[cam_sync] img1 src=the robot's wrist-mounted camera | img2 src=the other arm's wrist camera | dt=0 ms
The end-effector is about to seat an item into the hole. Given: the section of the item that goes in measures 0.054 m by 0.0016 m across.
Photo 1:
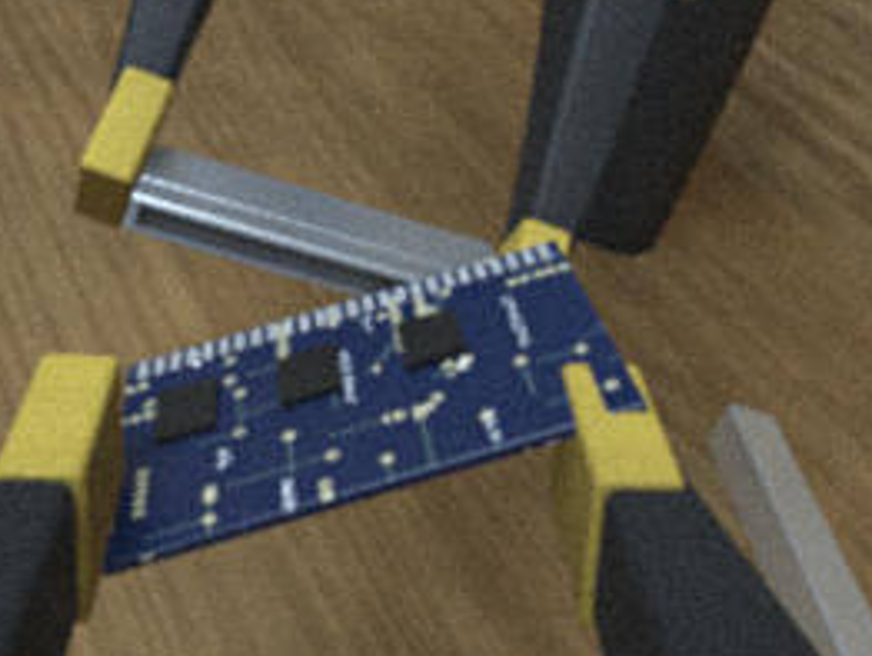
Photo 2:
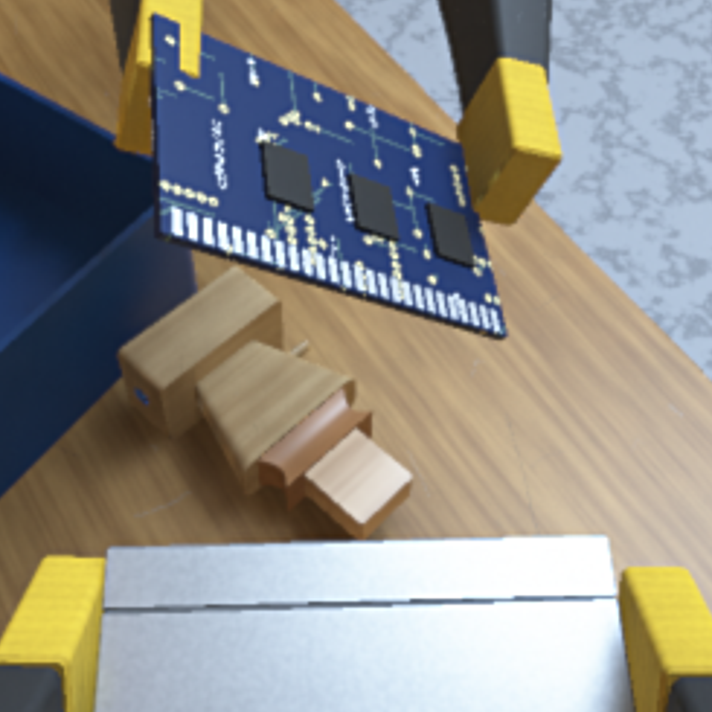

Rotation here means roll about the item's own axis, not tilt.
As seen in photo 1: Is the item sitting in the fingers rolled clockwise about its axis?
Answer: No
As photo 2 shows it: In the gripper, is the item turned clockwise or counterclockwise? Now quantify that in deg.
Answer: 17 degrees clockwise
